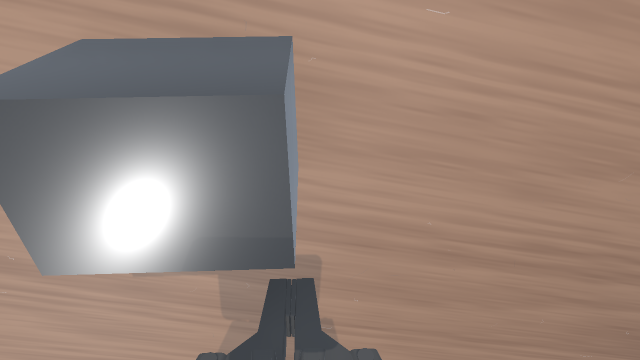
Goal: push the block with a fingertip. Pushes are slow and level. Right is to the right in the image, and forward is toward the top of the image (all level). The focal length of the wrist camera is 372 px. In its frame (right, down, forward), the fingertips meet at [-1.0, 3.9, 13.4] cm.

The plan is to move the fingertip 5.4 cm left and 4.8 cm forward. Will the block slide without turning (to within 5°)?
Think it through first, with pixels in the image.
The push goes from [292, 289] to [98, 179].
In the image, it goes mostly left.
The center of mass is at [179, 144]. Projected to the push's height, it's at [166, 164].
The push's line passes below the center of mass.
Pushing left, below the center of mass, turns it clockwise.
Answer: No
